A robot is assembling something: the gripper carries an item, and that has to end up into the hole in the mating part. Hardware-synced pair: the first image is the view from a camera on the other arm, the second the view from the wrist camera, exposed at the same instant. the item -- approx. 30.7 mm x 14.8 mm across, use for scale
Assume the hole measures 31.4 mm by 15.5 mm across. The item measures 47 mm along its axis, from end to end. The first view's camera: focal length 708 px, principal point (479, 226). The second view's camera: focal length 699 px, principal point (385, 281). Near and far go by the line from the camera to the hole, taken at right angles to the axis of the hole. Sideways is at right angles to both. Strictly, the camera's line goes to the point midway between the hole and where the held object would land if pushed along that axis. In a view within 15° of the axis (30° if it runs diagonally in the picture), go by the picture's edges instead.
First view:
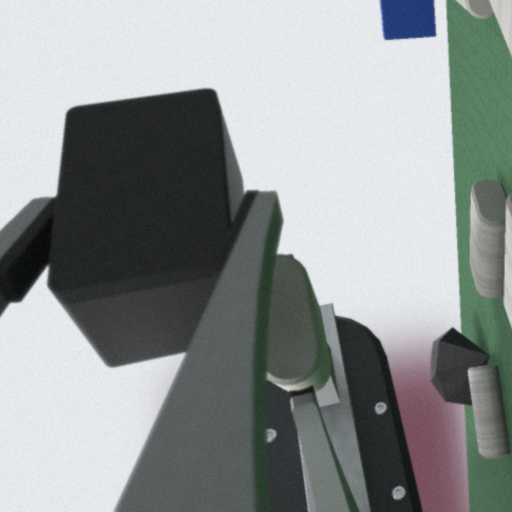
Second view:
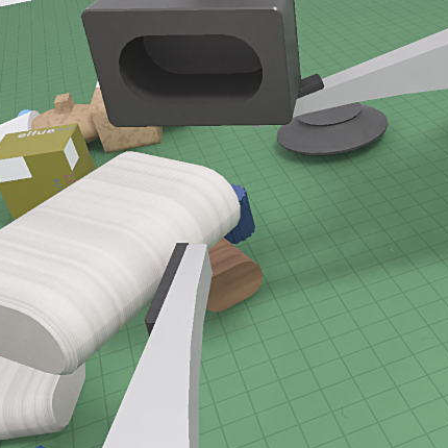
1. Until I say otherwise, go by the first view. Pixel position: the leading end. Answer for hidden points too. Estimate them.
(282, 317)
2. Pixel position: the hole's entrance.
(181, 261)
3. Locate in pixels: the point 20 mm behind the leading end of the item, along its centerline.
(291, 329)
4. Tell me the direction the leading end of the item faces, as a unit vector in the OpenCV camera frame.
[0.15, -0.28, -0.95]
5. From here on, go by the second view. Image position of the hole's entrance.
(191, 70)
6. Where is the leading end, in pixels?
(179, 189)
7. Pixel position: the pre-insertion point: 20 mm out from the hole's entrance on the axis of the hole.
(169, 106)
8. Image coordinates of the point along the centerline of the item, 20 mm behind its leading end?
(112, 239)
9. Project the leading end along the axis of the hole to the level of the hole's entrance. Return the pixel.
(204, 134)
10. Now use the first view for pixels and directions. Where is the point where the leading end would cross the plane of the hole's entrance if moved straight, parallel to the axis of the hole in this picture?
(260, 247)
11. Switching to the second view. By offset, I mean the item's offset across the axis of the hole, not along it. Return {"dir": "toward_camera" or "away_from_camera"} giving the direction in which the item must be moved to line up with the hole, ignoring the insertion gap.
{"dir": "toward_camera"}
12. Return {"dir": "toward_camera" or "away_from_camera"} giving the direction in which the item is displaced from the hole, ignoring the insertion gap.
{"dir": "away_from_camera"}
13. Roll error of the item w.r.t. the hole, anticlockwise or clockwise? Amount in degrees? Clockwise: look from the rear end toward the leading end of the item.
0°
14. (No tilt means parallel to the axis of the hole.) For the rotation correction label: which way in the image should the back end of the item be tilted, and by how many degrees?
Right, 19°
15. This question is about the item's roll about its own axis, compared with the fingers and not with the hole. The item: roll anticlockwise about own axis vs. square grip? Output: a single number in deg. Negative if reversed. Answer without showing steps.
0
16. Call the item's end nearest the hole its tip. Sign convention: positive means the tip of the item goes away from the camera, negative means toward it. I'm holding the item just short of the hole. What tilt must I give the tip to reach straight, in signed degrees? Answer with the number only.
14
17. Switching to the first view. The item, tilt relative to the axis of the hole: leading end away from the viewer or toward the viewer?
toward
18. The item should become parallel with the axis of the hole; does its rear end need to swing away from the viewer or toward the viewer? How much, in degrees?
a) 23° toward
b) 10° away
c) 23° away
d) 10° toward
a
